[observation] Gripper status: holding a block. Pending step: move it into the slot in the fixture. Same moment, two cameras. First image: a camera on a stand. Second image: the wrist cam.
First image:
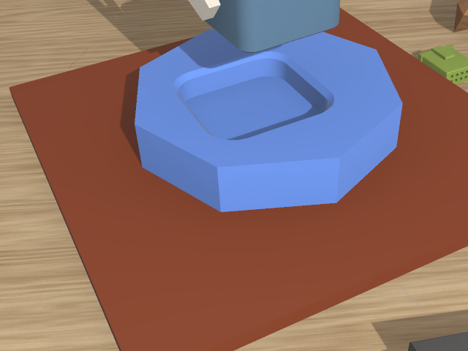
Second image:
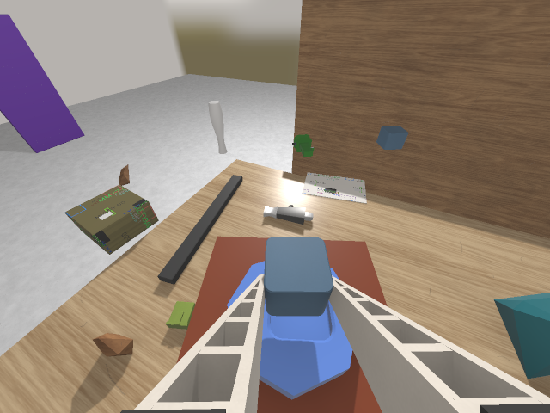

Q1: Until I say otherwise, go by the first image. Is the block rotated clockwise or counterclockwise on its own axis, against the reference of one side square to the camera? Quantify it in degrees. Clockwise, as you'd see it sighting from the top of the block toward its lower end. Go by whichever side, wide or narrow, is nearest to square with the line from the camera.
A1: Counterclockwise, 30°

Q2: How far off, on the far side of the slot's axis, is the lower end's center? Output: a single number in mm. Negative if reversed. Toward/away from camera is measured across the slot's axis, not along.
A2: 2.6

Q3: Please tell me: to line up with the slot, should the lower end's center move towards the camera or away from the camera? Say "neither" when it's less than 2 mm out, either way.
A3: Towards

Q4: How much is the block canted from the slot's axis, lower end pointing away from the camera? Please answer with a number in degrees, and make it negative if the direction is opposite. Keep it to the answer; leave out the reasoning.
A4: 0

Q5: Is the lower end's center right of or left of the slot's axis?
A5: Right

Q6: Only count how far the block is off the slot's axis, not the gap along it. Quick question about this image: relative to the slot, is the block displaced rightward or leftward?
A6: It's displaced rightward.

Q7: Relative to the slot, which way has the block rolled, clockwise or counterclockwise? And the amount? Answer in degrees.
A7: Counterclockwise, 2°
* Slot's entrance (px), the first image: (251, 91)
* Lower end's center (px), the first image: (266, 18)
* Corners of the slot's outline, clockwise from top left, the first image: (170, 80), (275, 49), (338, 103), (221, 142)
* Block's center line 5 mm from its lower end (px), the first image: (266, 4)
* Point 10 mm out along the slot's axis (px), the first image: (250, 66)
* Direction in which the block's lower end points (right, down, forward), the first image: [0.05, 0.77, 0.64]
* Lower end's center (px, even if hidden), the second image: (293, 287)
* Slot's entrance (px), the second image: (300, 305)
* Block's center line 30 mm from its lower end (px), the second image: (296, 261)
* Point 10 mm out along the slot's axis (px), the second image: (301, 299)
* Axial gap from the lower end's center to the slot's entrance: 26.1 mm
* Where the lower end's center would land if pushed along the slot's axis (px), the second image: (291, 304)
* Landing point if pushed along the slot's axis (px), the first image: (267, 87)

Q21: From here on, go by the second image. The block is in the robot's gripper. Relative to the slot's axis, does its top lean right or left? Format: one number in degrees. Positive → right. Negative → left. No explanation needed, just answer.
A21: 0
